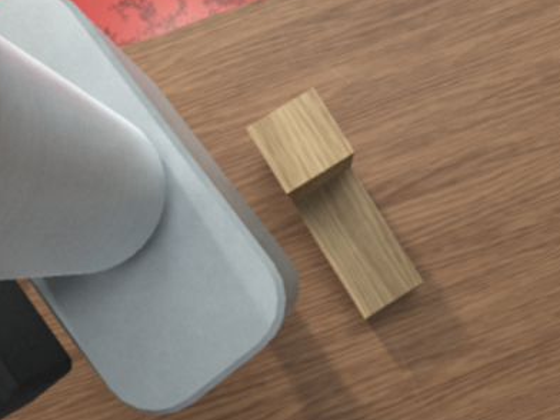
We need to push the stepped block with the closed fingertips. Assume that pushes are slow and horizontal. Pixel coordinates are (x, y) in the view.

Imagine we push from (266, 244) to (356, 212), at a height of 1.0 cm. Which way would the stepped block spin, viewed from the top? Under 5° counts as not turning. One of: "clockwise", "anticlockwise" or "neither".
anticlockwise
